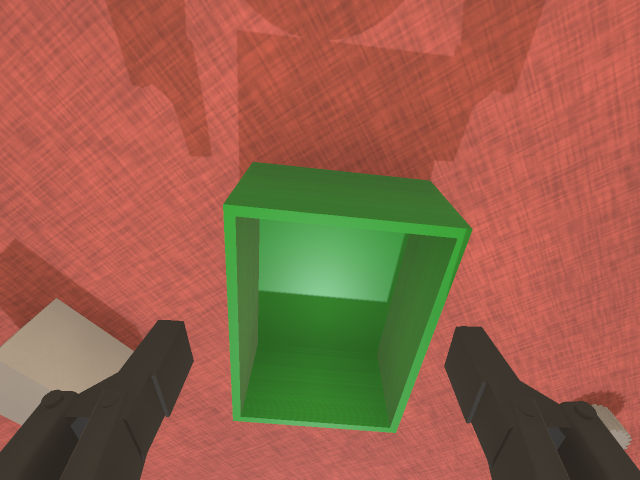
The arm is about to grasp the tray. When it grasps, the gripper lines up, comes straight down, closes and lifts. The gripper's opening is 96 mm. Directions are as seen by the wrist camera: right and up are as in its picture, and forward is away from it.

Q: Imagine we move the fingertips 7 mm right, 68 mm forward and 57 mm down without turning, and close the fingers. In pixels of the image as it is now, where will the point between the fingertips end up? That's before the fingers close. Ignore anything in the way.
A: (330, 404)

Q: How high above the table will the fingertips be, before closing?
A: 32 mm

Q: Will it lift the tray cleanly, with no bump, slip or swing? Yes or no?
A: No
